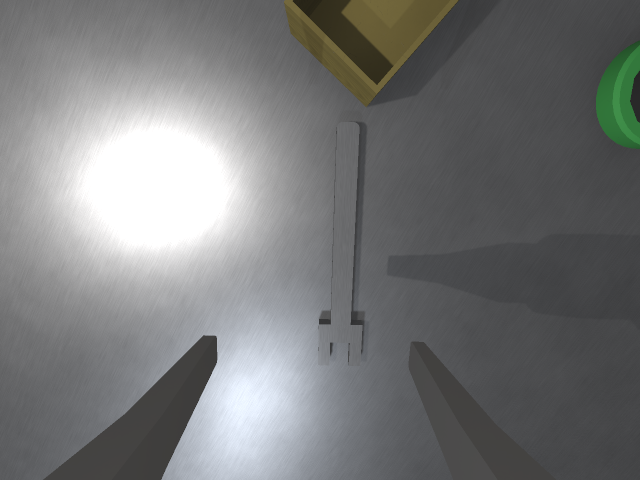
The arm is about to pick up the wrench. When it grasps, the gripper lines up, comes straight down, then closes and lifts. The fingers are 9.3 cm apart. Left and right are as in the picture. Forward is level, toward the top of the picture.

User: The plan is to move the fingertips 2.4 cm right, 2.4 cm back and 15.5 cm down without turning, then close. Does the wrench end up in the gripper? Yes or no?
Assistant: Yes
